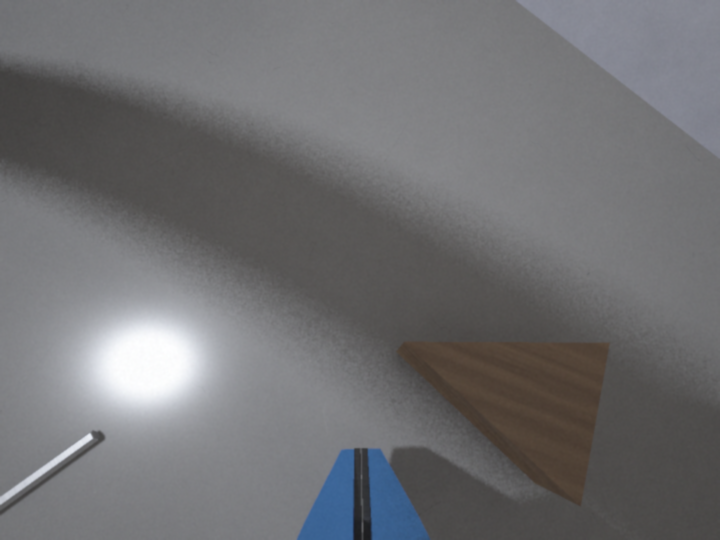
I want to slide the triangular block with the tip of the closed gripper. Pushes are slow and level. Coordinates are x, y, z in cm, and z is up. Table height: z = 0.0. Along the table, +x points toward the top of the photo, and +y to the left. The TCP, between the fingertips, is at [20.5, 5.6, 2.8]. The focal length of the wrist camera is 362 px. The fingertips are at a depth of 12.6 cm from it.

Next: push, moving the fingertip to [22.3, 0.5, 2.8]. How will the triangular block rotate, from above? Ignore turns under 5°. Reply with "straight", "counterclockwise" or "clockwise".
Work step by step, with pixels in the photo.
The push goes from [361, 459] to [502, 404].
In the photo, it goes mostly right.
The center of mass is at [511, 392]. Projected to the push's height, it's at [524, 392].
The push's line passes through the center of mass.
Pushing right, through the center of mass, slides it with almost no turn.
Answer: straight

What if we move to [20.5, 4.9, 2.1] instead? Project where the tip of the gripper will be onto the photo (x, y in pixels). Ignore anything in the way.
[381, 456]
